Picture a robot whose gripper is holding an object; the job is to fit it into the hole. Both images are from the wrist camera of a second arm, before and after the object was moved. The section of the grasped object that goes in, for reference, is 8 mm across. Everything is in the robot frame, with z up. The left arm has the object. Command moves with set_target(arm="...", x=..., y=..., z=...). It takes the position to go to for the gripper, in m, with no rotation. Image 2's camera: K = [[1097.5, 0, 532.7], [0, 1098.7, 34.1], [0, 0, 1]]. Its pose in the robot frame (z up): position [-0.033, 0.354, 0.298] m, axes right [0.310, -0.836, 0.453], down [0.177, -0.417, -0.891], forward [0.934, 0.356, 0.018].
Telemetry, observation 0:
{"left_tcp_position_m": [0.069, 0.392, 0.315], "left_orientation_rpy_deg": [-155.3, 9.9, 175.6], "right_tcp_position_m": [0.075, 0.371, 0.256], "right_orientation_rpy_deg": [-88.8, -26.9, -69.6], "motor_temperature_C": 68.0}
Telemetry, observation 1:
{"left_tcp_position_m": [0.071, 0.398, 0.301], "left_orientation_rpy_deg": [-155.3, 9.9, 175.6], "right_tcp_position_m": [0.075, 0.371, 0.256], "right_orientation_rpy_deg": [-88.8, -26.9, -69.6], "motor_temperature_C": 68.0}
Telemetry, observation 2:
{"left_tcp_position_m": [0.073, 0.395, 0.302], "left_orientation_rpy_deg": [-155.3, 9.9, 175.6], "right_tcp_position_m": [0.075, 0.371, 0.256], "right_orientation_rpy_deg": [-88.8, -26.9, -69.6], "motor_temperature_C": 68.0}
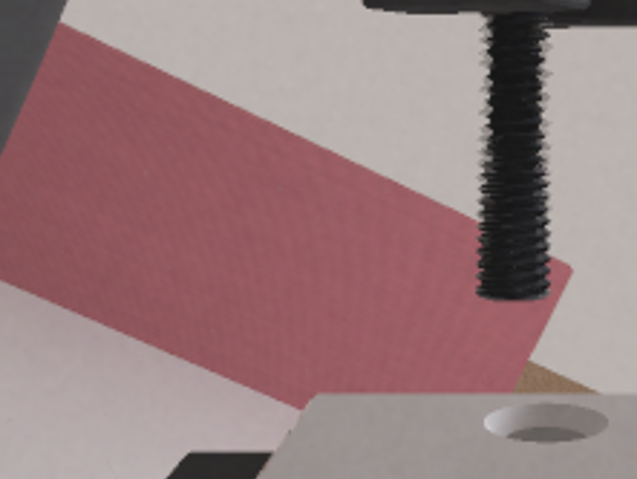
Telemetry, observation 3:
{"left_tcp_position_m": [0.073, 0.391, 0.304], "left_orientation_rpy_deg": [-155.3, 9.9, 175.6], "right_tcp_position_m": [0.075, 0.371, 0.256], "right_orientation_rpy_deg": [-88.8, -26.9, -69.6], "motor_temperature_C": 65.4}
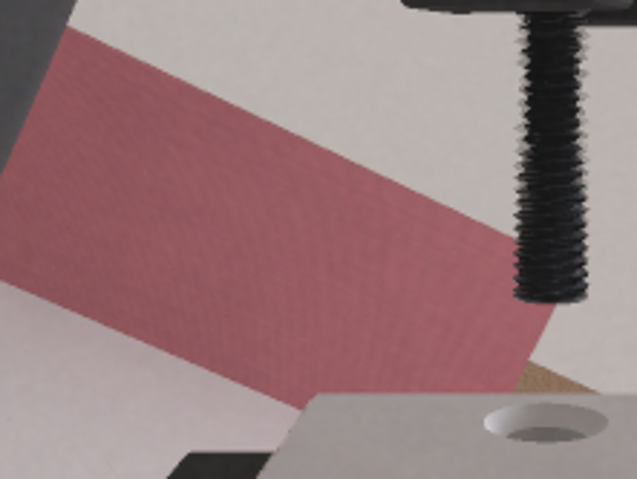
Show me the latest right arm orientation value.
[-88.8, -26.9, -69.6]

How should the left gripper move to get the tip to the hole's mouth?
set_target(arm="left", x=0.069, y=0.385, z=0.294)

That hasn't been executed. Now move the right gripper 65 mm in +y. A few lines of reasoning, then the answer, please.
Now at [0.075, 0.371, 0.256]
Move by [0.000, 0.065, 0.000]
x: 0.075 + 0.000 = 0.075
y: 0.371 + 0.065 = 0.436
z: 0.256 + 0.000 = 0.256
=> set_target(arm="right", x=0.075, y=0.436, z=0.256)

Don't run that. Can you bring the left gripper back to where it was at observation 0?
set_target(arm="left", x=0.069, y=0.392, z=0.315)
